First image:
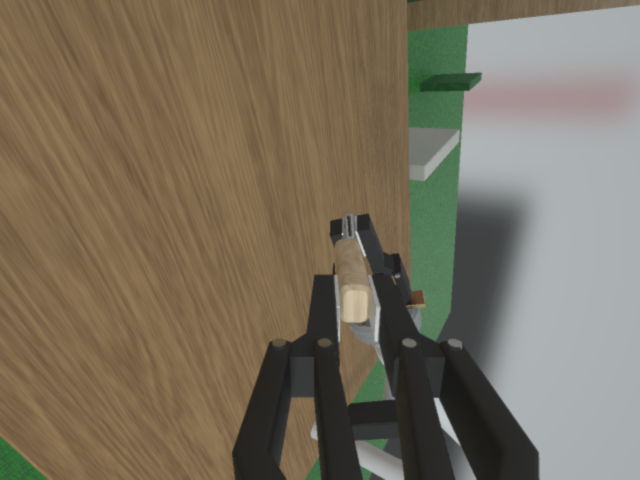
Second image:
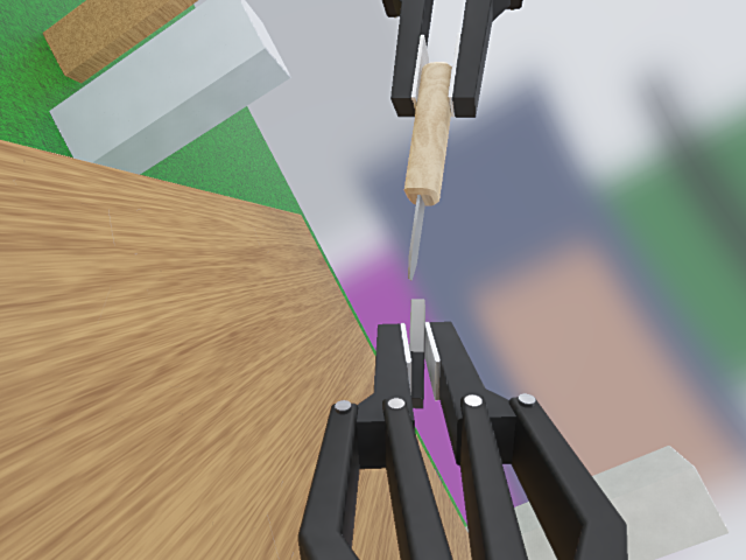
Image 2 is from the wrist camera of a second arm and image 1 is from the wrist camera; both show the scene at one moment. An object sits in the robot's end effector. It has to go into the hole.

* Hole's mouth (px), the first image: (349, 225)
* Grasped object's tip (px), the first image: (343, 233)
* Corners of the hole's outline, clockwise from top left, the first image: (346, 215), (350, 215), (352, 236), (348, 236)
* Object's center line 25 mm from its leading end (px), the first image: (345, 246)
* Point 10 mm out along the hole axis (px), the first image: (348, 225)
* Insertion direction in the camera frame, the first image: [0.16, -0.01, 0.99]
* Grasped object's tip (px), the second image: (410, 279)
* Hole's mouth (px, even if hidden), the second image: (418, 308)
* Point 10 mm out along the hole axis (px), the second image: (419, 287)
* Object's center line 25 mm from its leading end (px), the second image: (418, 224)
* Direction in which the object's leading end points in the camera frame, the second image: [-0.15, 0.98, -0.12]
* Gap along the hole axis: 11.3 mm
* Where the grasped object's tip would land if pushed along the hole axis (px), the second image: (409, 303)
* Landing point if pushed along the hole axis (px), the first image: (344, 233)
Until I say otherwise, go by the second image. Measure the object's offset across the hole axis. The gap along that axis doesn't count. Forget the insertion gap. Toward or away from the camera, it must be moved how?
Away from the camera
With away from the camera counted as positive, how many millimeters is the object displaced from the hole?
-4.8 mm
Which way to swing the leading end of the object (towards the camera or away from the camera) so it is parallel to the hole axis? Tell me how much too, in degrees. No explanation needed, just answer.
21 deg towards
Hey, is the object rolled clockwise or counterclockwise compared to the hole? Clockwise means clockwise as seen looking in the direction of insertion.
Clockwise
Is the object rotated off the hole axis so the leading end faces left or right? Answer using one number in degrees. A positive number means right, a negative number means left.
-6
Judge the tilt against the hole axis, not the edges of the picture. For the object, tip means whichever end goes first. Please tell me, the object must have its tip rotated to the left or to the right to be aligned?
To the right.
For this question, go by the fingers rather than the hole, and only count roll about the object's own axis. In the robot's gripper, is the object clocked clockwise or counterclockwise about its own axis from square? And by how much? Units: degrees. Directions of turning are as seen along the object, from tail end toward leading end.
0 deg
